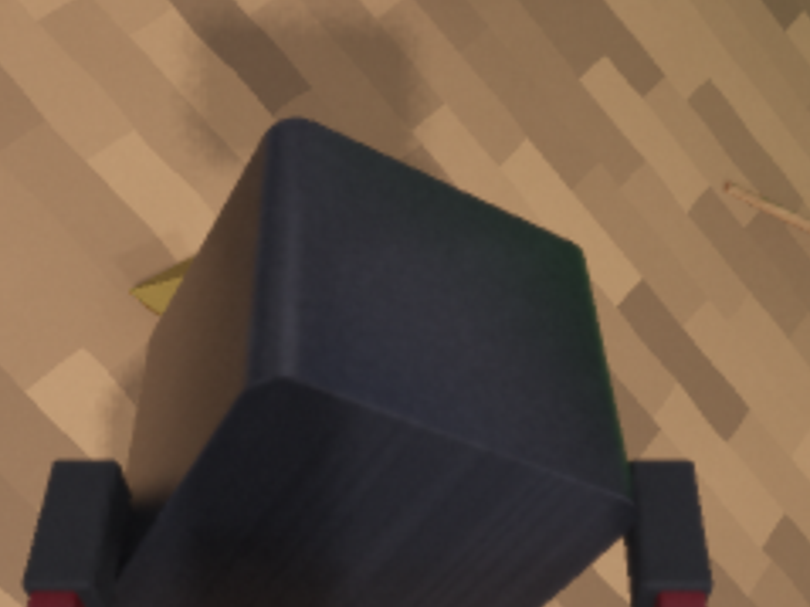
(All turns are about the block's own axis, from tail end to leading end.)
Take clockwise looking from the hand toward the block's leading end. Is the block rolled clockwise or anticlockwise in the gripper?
clockwise
